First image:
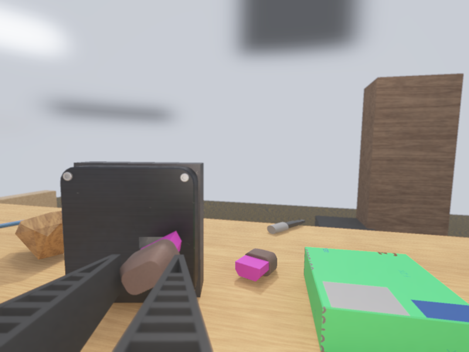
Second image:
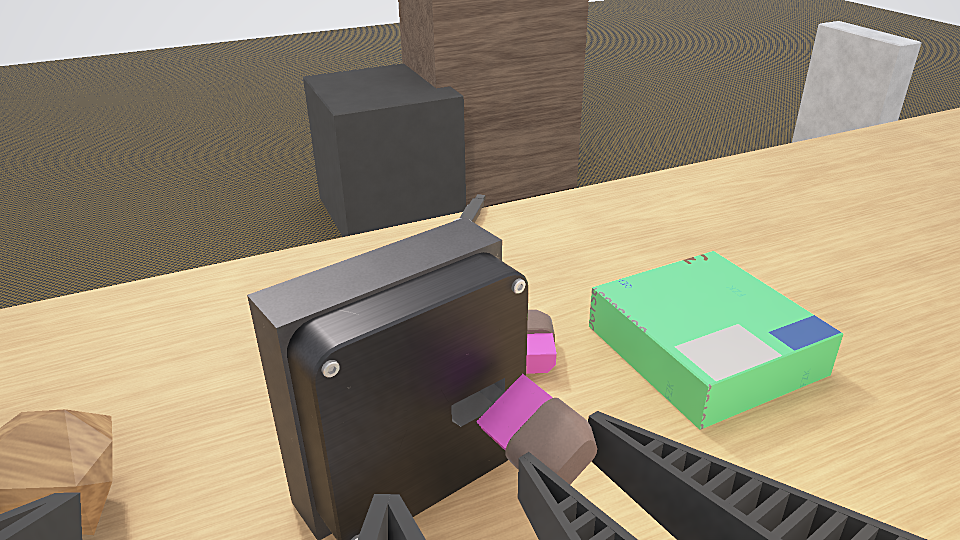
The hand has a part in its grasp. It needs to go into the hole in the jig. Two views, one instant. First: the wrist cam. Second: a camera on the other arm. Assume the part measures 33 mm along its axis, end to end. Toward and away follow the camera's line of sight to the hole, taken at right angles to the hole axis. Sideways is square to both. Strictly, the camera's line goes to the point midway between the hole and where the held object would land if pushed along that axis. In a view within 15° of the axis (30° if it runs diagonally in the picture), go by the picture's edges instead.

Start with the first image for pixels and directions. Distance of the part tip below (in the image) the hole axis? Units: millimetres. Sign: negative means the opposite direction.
-2
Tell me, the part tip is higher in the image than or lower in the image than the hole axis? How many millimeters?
2 mm higher
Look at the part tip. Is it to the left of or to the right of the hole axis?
Right
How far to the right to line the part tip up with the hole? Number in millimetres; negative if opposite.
-5
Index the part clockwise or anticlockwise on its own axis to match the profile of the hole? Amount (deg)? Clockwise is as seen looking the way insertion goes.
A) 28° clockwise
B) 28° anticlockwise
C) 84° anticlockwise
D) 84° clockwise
A
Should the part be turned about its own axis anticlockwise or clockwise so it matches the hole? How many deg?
28° clockwise
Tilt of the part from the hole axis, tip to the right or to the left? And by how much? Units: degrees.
0°
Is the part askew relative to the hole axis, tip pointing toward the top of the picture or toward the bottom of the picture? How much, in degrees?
0°
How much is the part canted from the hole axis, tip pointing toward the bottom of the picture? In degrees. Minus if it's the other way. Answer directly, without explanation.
0
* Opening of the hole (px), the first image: (158, 246)
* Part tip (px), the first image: (163, 247)
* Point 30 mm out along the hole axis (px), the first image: (139, 271)
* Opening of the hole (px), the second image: (479, 404)
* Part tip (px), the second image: (505, 404)
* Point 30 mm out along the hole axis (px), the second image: (538, 457)
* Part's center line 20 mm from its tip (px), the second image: (546, 439)
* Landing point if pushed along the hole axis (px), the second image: (490, 392)
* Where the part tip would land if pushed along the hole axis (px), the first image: (166, 242)
